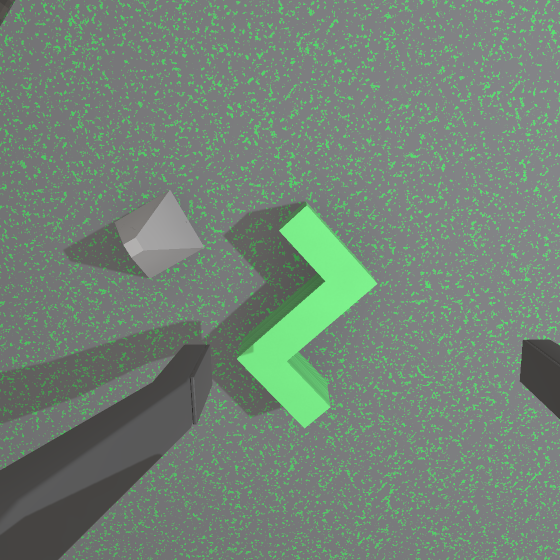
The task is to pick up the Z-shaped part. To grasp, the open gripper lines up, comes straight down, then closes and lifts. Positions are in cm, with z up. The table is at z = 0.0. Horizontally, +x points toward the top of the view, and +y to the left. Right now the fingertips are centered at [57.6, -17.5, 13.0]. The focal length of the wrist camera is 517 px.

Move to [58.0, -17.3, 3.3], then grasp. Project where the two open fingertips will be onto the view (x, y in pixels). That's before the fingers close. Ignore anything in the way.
[239, 283] and [430, 279]

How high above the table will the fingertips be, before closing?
3.3 cm

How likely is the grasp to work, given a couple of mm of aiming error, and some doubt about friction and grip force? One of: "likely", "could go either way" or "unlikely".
could go either way
